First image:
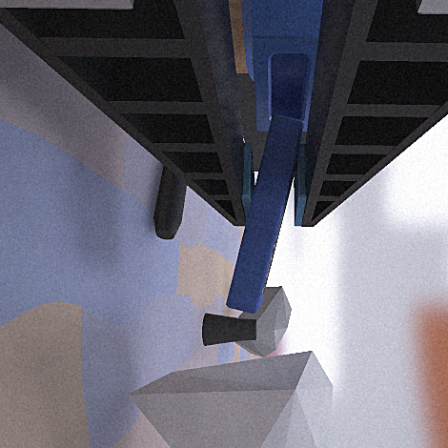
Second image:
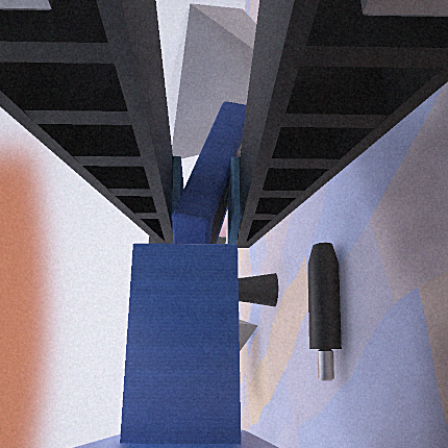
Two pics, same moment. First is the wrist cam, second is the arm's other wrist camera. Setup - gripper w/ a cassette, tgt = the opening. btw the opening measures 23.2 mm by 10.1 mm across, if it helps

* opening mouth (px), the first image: (288, 92)
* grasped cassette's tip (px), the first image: (288, 132)
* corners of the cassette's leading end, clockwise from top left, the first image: (274, 113), (302, 120), (299, 148), (276, 142)
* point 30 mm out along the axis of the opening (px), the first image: (288, 182)
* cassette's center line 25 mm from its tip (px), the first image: (268, 213)
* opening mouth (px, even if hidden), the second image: (189, 274)
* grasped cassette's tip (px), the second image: (189, 250)
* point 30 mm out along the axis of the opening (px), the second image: (191, 163)
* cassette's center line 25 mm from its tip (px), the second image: (212, 190)
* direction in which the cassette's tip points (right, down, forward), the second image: [-0.24, 0.80, -0.55]
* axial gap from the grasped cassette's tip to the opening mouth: 8.8 mm
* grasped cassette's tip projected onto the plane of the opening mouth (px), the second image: (188, 283)
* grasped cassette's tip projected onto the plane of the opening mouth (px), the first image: (288, 108)
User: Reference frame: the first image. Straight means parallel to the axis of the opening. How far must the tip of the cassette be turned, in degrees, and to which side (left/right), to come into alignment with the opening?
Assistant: 15 degrees, left
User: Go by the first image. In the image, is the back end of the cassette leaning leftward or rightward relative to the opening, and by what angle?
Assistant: Leftward, 15°
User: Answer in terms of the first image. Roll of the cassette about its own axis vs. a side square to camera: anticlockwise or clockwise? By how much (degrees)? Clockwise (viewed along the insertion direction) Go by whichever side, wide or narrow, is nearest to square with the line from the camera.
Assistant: anticlockwise, 5°
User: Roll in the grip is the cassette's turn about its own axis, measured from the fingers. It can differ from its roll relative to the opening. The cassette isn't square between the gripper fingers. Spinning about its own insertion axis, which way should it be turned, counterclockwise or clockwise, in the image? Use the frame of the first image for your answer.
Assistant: clockwise
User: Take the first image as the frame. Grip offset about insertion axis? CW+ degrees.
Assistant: -2°
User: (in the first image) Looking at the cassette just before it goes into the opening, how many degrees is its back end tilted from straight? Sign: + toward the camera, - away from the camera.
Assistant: -18°
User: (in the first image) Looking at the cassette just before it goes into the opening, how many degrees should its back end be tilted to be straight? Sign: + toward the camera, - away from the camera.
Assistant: +18°
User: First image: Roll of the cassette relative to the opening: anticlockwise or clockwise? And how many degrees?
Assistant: 0°
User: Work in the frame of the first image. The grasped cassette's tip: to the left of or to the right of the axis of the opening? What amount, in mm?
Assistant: 0.0 mm
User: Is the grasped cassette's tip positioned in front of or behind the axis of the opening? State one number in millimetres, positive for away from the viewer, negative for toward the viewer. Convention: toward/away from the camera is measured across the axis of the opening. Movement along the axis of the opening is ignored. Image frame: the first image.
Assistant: 6.2
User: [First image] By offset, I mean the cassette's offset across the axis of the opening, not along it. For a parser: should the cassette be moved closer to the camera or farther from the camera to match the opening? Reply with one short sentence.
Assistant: It should be moved closer to the camera.
